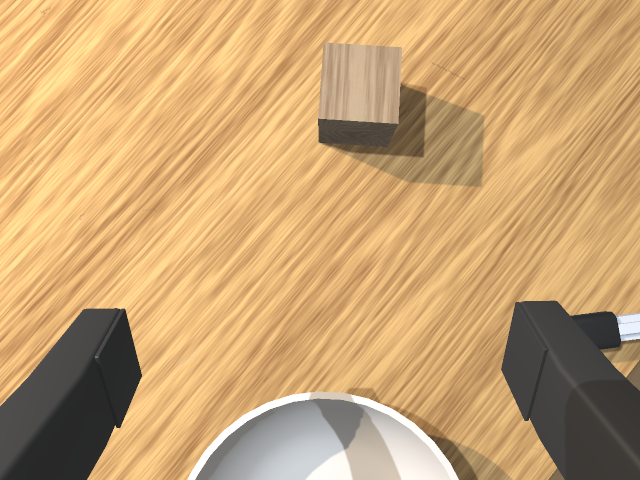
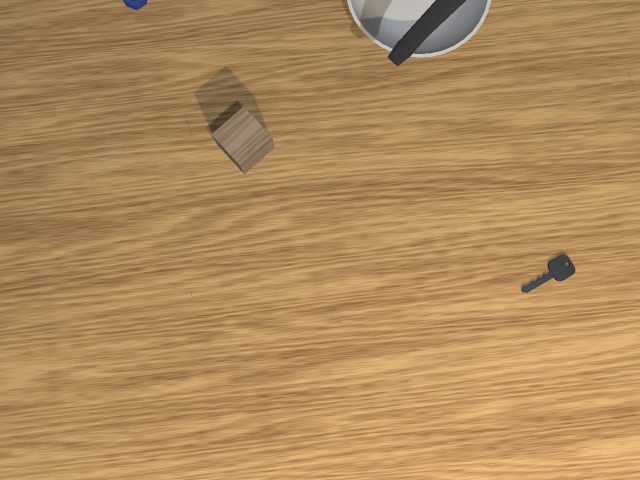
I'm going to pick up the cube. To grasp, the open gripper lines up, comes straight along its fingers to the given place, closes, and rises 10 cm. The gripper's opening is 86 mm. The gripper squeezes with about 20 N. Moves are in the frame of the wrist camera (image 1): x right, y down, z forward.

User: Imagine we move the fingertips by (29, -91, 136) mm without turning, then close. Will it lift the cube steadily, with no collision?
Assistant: Yes.
